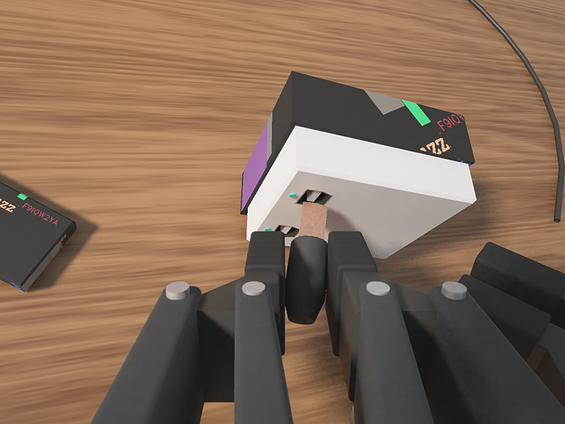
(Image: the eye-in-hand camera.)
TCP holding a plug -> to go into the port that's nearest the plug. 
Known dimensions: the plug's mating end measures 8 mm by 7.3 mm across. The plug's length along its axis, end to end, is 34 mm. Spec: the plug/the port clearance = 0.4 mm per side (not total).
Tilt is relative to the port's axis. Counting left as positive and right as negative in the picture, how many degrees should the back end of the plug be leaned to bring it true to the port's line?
-8°

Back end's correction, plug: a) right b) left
a

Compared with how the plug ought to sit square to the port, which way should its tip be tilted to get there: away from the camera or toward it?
Toward it

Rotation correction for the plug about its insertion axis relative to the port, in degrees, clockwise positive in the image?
+19

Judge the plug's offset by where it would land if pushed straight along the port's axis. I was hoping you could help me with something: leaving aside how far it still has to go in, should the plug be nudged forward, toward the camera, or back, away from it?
forward

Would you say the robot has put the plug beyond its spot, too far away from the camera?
Yes
